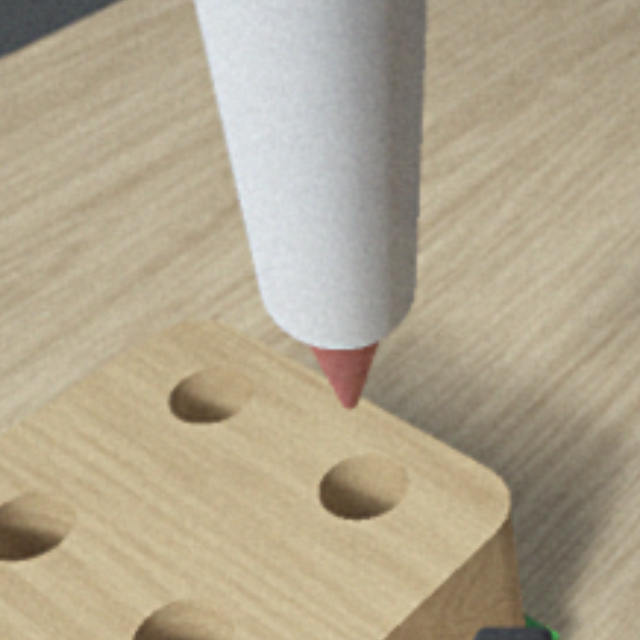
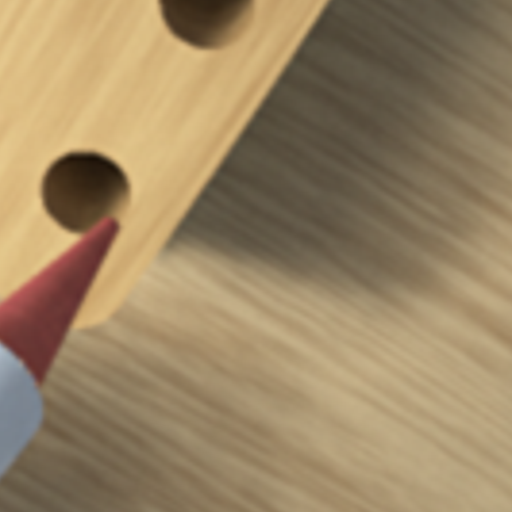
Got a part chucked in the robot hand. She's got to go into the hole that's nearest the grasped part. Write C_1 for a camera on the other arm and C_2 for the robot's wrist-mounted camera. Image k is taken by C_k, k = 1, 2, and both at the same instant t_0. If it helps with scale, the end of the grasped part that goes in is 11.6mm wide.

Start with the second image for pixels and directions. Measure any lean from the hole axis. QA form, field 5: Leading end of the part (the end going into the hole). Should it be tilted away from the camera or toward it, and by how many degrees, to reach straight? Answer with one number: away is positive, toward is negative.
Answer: 18°
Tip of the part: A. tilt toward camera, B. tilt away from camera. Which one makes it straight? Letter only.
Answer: B
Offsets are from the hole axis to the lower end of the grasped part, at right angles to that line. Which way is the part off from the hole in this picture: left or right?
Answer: right
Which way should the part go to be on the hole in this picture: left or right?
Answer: left
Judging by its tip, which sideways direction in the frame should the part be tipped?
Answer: Left
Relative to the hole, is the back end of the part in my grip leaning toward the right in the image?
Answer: No
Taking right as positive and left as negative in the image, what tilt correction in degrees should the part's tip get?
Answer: -19°
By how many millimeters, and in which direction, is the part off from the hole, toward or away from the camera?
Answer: 1.6 mm toward the camera
